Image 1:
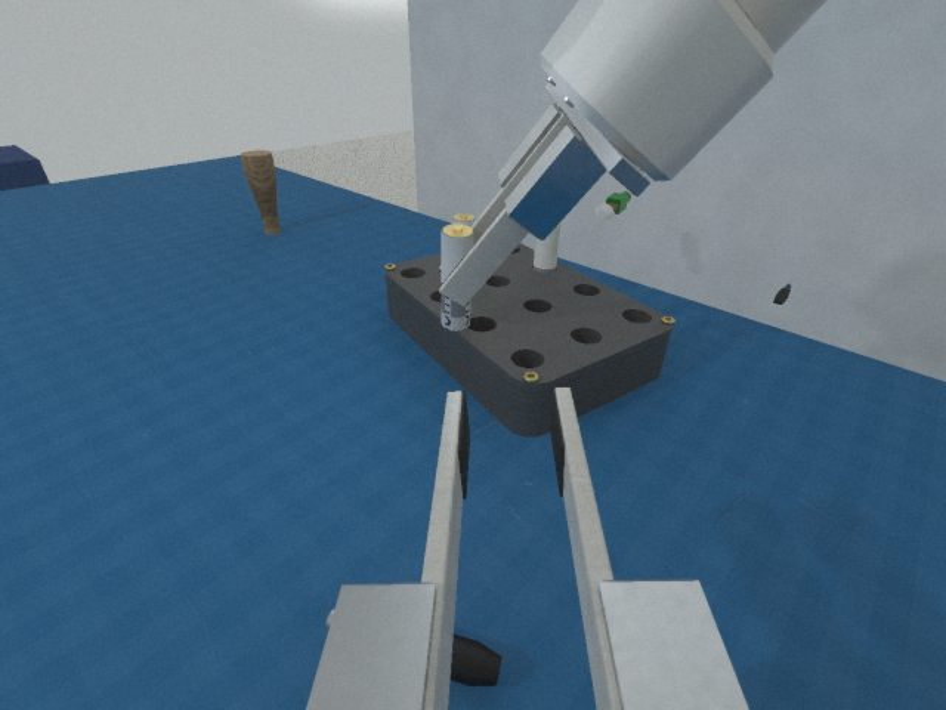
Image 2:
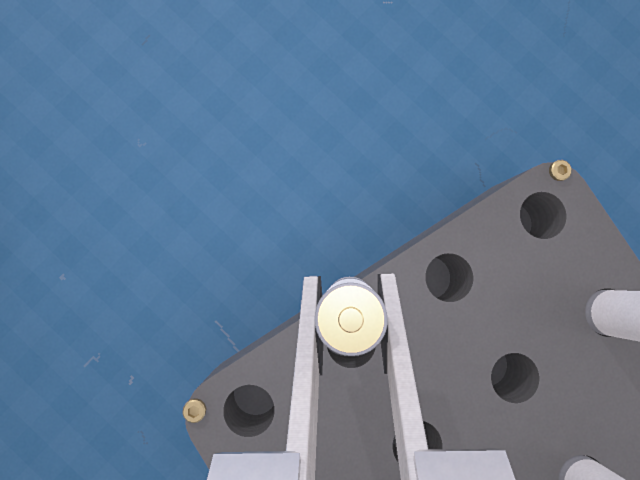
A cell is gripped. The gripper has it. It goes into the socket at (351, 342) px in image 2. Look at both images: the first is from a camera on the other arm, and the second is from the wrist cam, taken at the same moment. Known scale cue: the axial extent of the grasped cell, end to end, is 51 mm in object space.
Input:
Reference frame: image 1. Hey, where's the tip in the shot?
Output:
(455, 323)
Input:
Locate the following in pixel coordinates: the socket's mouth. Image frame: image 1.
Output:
(481, 324)
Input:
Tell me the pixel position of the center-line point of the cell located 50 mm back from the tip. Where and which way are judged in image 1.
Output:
(457, 230)
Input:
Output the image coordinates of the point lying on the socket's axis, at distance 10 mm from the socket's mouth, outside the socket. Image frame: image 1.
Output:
(482, 306)
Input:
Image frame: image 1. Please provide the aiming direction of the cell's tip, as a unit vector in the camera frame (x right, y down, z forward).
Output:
[-0.05, 0.77, 0.63]
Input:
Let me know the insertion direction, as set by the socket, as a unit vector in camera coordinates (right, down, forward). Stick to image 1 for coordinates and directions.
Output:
[-0.02, 0.84, 0.55]
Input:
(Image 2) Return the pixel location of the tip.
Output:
(350, 300)
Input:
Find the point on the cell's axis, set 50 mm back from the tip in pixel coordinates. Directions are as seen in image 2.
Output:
(350, 319)
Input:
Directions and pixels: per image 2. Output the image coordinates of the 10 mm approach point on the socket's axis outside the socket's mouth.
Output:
(355, 347)
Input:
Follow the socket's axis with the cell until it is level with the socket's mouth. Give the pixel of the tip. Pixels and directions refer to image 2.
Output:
(349, 299)
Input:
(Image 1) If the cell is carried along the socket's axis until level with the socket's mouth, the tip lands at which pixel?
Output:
(455, 324)
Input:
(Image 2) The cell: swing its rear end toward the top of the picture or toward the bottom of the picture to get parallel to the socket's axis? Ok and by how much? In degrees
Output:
up, 1°
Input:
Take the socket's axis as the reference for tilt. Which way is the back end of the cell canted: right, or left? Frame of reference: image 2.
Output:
It's canted left.
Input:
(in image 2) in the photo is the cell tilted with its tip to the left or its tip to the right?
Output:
right
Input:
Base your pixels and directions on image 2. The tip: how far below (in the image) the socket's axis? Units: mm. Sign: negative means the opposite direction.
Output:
-13
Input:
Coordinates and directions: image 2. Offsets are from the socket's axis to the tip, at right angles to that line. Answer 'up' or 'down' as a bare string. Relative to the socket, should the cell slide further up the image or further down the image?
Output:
down
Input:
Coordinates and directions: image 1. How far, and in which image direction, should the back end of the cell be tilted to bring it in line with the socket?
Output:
2° to the left
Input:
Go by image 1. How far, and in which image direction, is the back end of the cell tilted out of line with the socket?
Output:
2° to the right
